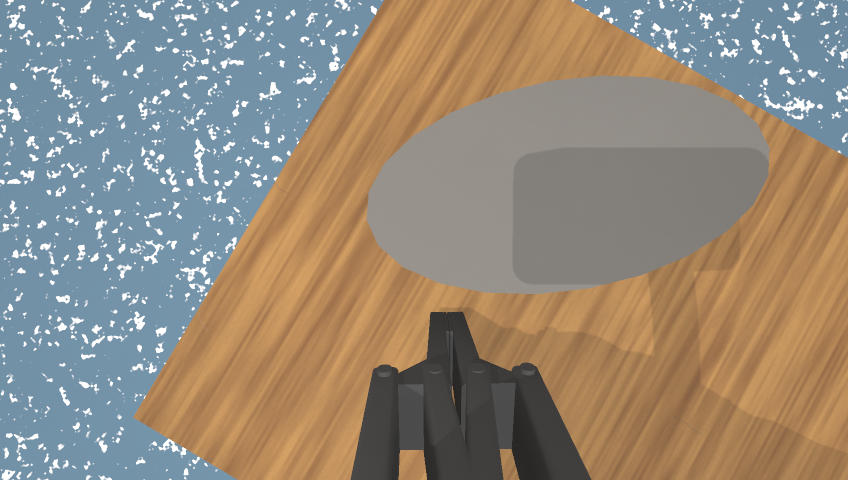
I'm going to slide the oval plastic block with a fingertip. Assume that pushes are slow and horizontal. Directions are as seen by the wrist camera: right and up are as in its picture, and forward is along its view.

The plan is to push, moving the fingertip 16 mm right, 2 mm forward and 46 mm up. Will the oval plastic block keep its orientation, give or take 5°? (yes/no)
no

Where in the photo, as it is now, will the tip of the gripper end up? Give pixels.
(484, 225)
